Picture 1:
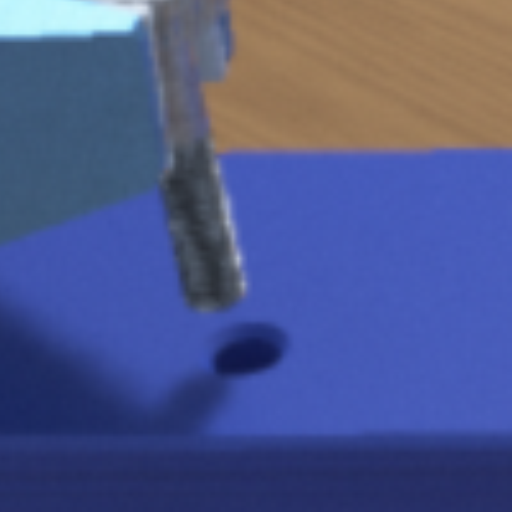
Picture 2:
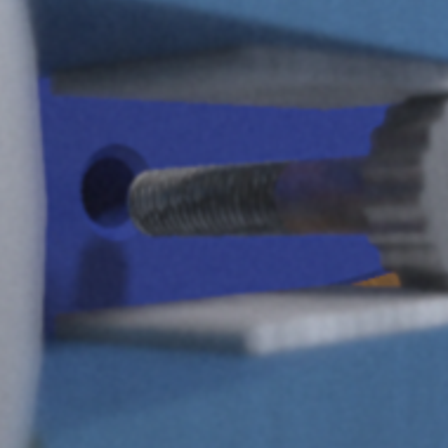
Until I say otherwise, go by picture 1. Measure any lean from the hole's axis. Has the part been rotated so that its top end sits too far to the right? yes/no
no

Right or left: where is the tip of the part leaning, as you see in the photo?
right

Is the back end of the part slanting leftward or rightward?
It slants leftward.

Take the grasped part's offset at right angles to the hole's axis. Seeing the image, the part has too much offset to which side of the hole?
The left

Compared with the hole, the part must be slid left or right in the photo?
Right

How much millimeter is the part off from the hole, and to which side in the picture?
1.8 mm to the left
